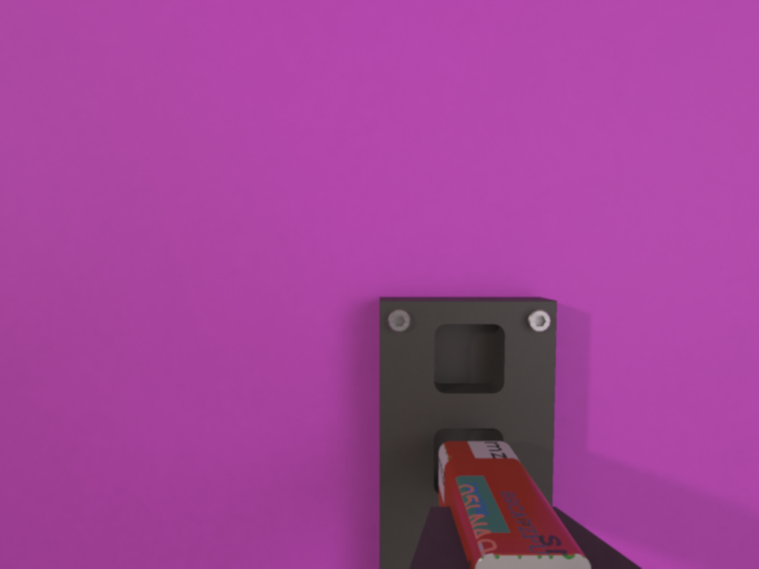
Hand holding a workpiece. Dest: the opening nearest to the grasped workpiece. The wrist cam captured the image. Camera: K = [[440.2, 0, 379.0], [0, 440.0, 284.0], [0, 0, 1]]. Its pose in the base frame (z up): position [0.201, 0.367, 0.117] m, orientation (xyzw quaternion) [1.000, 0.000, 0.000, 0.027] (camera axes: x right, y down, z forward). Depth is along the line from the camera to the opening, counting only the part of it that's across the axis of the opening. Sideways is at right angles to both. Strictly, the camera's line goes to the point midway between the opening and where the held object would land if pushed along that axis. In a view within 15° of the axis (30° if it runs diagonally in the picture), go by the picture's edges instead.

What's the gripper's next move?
It's lined up and straight, so push it straight in.
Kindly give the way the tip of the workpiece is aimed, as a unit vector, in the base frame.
[0.00, 0.00, -1.00]
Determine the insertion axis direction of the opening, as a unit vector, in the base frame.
[0.00, 0.00, -1.00]
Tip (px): [474, 476]
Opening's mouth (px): [468, 462]
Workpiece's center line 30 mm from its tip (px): [506, 549]
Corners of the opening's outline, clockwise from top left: [433, 428], [503, 428], [502, 496], [433, 496]
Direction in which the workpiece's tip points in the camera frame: [0.00, -0.06, 1.00]
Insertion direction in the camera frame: [0.00, -0.05, 1.00]
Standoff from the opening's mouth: 7.9 mm
